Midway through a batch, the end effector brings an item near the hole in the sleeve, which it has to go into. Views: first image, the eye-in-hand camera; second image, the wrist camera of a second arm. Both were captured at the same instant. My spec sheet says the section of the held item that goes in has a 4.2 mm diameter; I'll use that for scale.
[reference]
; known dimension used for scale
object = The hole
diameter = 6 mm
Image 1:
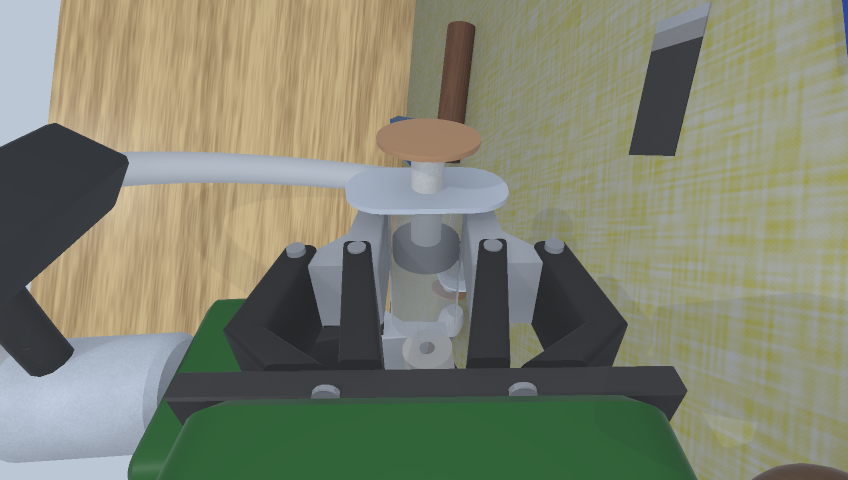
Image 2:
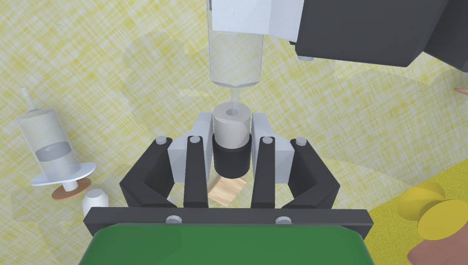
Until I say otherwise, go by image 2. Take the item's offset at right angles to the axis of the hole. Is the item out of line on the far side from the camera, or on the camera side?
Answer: On the camera side, 1.7 mm.
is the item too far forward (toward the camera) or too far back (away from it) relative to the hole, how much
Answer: too far forward, 1.7 mm
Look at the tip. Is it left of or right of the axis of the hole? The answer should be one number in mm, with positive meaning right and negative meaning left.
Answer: +1.5
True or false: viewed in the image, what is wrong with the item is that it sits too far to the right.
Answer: True
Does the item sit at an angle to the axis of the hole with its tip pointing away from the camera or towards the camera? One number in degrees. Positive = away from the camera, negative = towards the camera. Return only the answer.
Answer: -7.4
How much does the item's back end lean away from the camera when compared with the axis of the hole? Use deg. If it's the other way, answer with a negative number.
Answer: +7.4
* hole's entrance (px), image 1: [427, 347]
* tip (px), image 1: [422, 350]
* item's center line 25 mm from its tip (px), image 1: [424, 302]
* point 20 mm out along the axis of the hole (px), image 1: [421, 310]
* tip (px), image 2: [234, 113]
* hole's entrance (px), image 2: [232, 112]
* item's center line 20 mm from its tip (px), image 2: [235, 75]
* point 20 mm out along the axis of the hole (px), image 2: [231, 76]
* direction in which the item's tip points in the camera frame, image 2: [-0.01, 0.83, 0.55]
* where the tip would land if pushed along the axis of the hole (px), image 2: [234, 114]
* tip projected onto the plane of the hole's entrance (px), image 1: [422, 351]
